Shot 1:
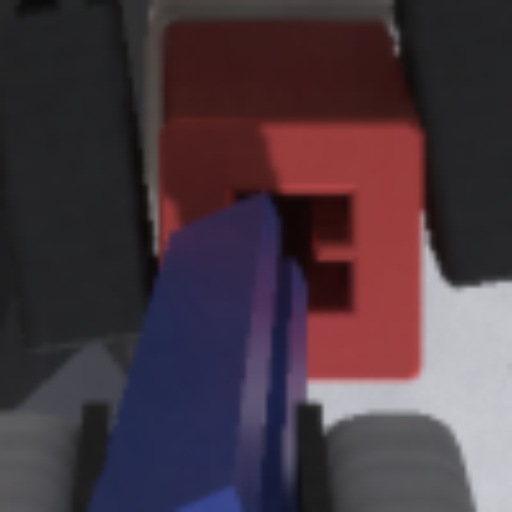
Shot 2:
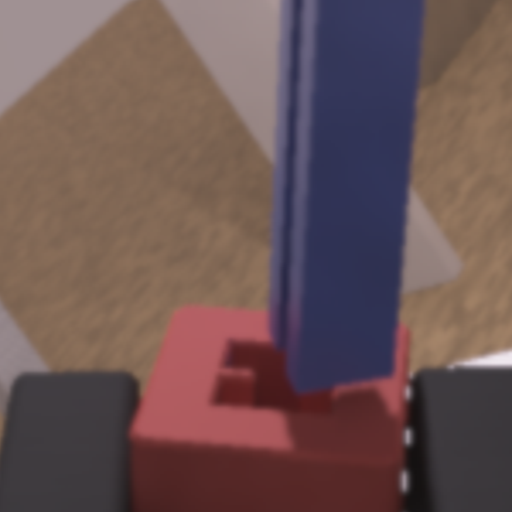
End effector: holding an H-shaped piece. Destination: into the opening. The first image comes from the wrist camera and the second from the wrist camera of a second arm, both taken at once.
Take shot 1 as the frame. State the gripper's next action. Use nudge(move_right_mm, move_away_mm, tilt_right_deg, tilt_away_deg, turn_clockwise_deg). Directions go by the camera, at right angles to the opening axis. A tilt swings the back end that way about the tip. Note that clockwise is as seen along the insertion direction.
nudge(3.7, 0.3, 2, 6, 24)
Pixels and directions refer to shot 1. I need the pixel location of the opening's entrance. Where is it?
[291, 252]
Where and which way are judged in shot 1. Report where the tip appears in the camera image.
[239, 260]
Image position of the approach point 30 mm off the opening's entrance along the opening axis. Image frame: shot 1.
[306, 396]
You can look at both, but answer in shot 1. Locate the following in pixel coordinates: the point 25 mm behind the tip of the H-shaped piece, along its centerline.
[227, 335]
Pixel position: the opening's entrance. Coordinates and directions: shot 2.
[278, 375]
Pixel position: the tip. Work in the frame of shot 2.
[329, 353]
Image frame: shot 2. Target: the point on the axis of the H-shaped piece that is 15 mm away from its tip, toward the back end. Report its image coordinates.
[340, 175]
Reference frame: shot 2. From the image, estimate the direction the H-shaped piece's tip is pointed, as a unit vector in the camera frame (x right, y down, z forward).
[-0.03, 0.91, 0.41]
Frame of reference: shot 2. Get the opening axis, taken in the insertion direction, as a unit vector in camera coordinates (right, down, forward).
[0.00, 0.95, 0.31]
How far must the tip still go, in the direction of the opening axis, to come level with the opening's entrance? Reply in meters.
0.0022 m
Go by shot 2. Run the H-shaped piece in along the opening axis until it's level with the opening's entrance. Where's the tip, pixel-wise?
[329, 379]
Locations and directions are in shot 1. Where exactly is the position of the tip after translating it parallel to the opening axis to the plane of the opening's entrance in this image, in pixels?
[238, 251]
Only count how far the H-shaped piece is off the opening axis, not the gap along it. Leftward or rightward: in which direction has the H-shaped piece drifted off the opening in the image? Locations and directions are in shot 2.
Rightward
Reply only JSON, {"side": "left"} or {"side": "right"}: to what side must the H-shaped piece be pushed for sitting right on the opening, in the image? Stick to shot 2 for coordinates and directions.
{"side": "left"}
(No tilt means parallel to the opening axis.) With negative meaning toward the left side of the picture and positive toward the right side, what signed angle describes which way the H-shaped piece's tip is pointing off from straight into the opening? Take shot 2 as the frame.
-2°
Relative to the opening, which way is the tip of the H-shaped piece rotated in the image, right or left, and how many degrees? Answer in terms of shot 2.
Left, 2 degrees
